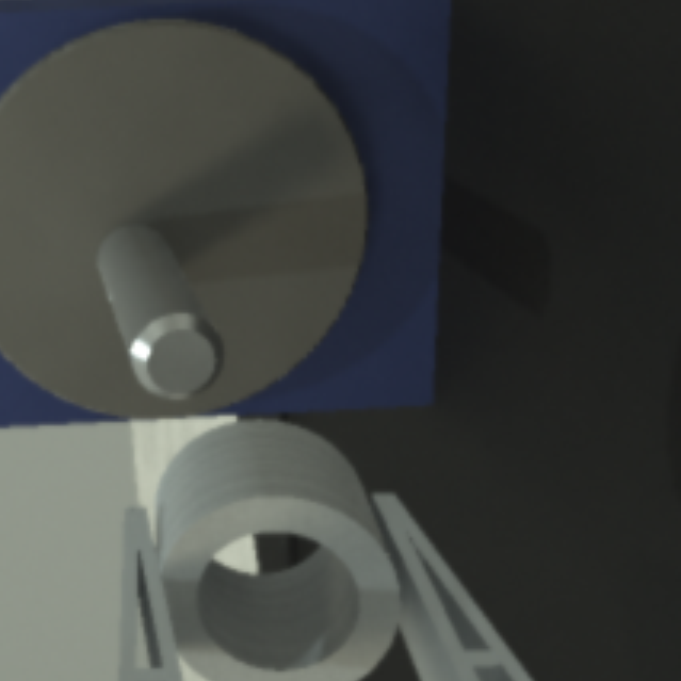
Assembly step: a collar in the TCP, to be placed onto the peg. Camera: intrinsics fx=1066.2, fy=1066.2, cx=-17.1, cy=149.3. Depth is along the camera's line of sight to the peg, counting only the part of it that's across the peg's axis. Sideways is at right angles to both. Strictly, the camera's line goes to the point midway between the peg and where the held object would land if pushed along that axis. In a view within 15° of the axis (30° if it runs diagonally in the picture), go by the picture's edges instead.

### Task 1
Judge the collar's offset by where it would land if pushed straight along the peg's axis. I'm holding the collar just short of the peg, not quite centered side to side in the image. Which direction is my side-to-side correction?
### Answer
Leftward.
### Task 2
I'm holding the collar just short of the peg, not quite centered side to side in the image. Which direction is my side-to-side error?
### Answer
Rightward.
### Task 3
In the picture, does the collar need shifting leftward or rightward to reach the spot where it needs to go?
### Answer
It needs shifting leftward.
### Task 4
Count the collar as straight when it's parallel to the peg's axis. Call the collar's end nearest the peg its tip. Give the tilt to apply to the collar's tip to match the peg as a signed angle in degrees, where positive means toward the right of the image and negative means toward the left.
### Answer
-8°
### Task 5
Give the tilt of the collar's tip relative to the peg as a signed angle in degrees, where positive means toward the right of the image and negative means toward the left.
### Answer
+8°
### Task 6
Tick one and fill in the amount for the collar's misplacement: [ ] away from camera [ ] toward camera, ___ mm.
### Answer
Away from camera, 5.9 mm
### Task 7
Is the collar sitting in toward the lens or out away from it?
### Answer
out
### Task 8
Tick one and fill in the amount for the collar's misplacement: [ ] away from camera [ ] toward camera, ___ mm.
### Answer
Away from camera, 5.9 mm
